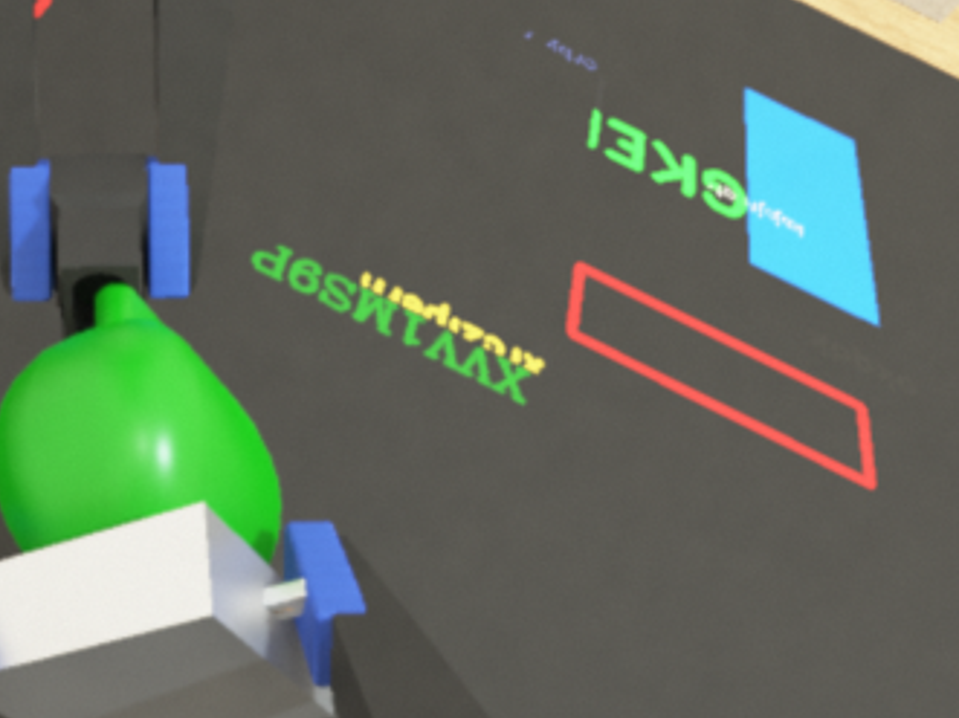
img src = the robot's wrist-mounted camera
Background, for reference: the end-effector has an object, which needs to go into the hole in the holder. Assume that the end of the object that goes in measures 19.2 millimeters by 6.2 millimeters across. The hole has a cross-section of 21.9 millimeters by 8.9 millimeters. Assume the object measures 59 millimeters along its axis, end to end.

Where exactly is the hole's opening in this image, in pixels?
(101, 317)
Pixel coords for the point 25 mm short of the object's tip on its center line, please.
(140, 457)
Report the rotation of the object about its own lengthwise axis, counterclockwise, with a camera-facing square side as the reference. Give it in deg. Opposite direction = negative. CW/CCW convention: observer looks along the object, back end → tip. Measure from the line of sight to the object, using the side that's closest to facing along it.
27
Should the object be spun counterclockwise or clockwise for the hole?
Clockwise
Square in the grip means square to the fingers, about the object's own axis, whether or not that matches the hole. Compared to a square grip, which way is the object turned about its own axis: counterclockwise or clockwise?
counterclockwise
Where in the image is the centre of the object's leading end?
(135, 317)
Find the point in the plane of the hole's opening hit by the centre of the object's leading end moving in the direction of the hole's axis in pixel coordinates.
(135, 316)
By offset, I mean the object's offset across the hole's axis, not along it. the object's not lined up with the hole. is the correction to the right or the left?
to the left
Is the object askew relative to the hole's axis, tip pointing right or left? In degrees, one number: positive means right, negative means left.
0
